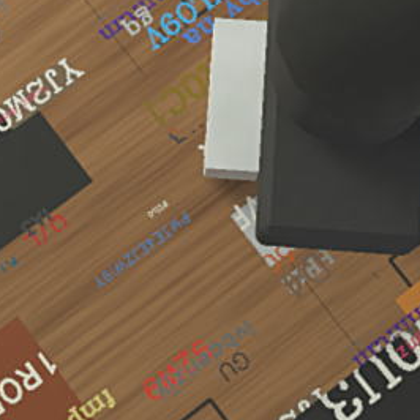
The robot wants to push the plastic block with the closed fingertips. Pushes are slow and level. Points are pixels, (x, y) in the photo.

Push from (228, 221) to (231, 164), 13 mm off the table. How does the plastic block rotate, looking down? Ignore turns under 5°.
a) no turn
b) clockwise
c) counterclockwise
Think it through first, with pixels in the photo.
In the photo, it goes mostly up.
The center of mass is at (235, 99).
The push's line passes through the center of mass.
Pushing up, through the center of mass, slides it with almost no turn.
Answer: a
